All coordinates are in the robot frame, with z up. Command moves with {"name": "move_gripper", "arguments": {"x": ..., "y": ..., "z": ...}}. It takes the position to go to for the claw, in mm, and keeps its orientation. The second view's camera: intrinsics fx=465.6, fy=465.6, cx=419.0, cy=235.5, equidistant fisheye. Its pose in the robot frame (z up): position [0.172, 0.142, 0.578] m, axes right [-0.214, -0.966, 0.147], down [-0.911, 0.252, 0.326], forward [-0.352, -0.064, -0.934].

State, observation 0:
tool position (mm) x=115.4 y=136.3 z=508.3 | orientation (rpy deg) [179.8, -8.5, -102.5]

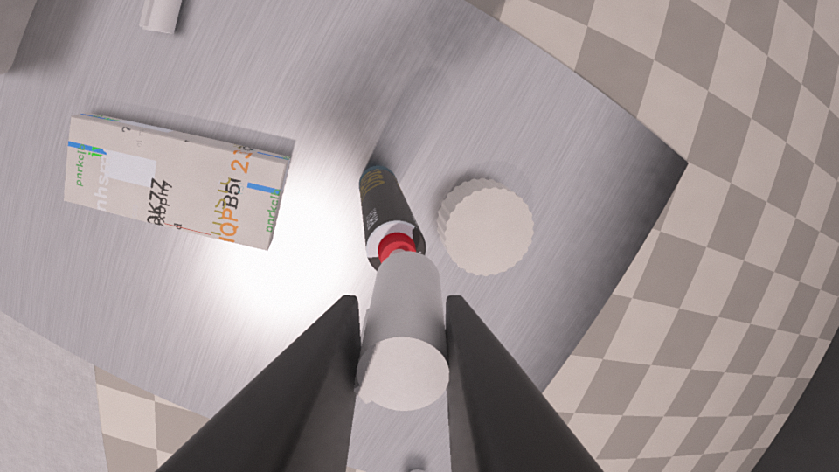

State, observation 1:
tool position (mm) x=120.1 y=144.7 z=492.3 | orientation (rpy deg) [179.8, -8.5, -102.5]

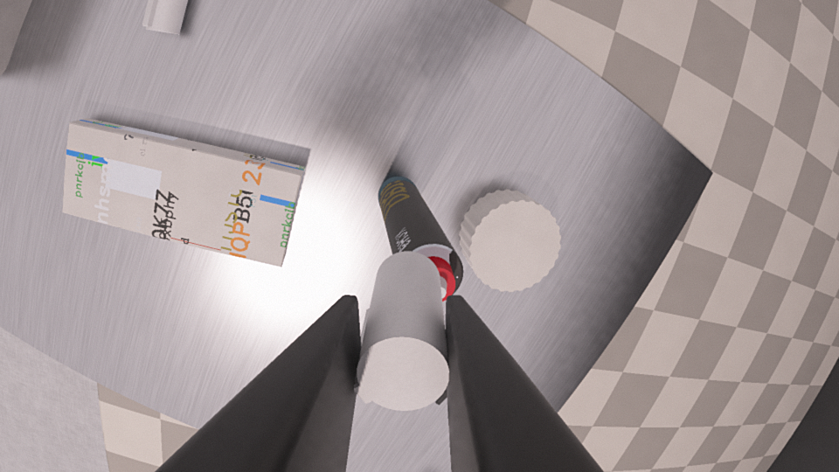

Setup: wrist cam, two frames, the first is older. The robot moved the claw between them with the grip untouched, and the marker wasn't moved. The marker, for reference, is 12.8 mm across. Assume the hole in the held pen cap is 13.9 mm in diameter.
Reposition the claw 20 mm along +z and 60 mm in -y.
{"name": "move_gripper", "arguments": {"x": 120.1, "y": 84.7, "z": 512.3}}
